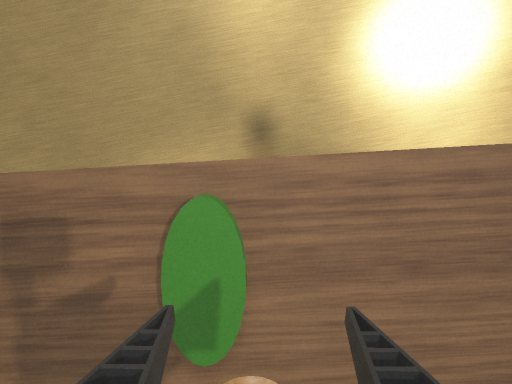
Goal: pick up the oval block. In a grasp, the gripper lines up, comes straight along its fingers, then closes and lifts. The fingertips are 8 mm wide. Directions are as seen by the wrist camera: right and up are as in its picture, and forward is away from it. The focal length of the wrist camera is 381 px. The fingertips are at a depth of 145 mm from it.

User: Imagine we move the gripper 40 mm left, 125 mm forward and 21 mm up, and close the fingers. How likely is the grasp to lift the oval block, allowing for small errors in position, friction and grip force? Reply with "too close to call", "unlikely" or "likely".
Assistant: too close to call

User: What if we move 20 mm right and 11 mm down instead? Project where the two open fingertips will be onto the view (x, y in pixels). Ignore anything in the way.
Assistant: (226, 340) and (397, 342)

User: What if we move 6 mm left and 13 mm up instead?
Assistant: (159, 279) and (329, 280)
